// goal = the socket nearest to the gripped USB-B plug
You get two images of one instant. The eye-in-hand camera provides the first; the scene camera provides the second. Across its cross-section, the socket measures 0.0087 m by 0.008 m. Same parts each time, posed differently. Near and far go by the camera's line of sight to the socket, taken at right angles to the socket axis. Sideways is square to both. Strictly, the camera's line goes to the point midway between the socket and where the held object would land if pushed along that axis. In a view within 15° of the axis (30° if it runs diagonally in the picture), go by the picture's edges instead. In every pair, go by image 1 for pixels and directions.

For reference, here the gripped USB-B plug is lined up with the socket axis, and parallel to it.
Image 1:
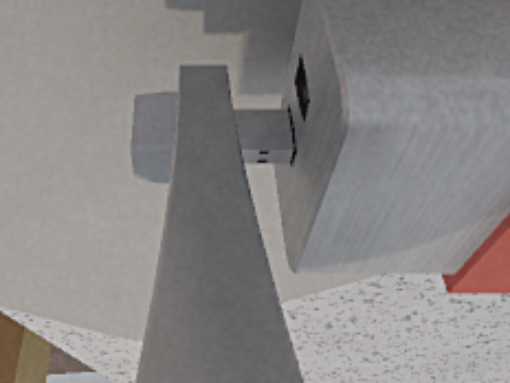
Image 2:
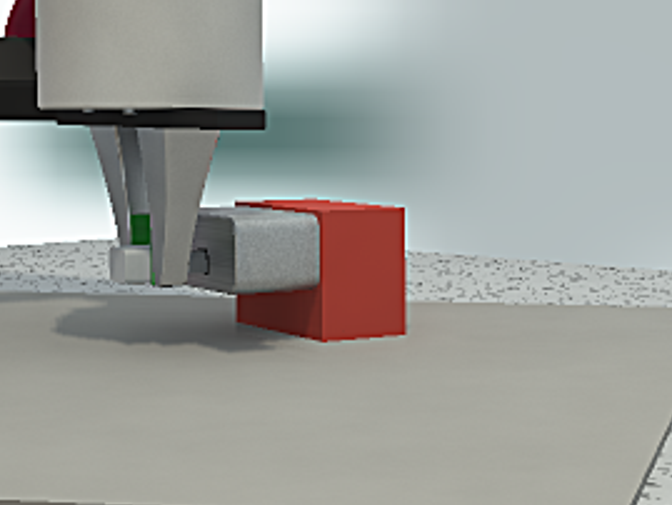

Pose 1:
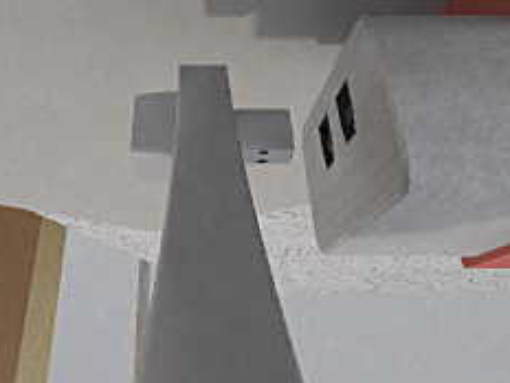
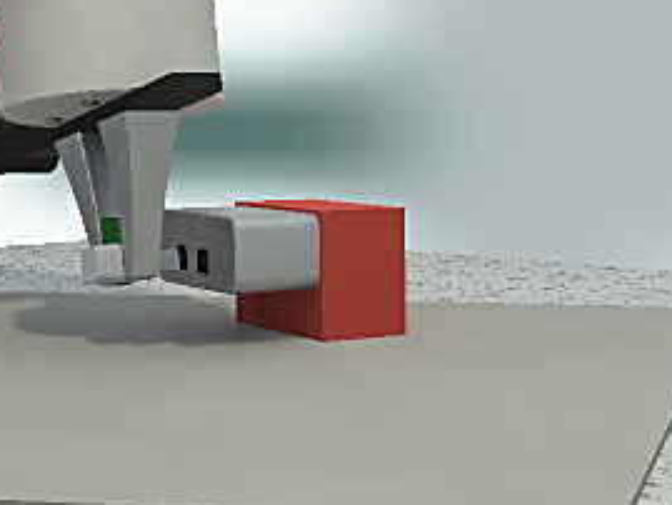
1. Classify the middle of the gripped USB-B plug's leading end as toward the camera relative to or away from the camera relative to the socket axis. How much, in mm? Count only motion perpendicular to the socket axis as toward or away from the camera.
Toward, 4.2 mm
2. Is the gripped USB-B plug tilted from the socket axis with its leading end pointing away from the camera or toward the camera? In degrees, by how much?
0 degrees
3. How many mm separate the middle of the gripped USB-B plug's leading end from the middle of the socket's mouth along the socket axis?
8.2 mm
